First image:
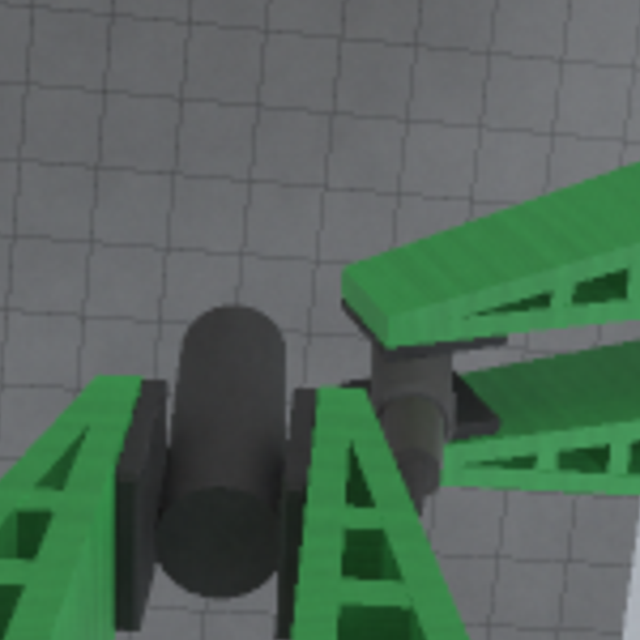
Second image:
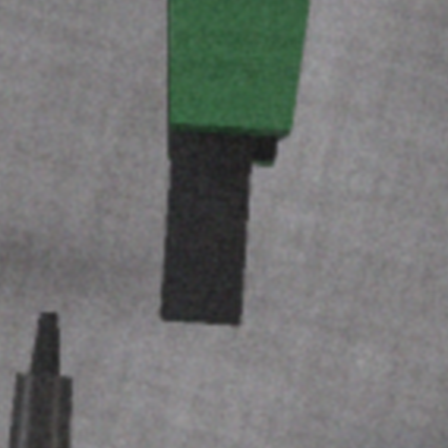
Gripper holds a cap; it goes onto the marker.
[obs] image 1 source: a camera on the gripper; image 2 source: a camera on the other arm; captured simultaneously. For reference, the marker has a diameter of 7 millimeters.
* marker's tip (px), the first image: (412, 510)
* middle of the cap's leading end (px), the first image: (233, 351)
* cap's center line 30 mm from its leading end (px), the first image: (221, 526)
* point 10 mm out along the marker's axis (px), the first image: (413, 568)
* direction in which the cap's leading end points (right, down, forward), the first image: [-0.03, -0.34, 0.94]
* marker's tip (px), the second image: (49, 312)
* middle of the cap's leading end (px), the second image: (200, 323)
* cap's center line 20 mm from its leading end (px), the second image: (211, 162)
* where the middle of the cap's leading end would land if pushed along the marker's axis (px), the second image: (199, 333)
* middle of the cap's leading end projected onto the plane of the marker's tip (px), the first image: (235, 345)
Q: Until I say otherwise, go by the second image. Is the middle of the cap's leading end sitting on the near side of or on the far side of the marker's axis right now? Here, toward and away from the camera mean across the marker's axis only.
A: far side
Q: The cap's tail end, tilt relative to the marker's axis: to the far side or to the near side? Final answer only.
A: near side
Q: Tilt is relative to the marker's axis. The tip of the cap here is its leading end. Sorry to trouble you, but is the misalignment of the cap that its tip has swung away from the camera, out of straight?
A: Yes
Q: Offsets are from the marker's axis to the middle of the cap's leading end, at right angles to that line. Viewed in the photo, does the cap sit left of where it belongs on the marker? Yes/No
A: No
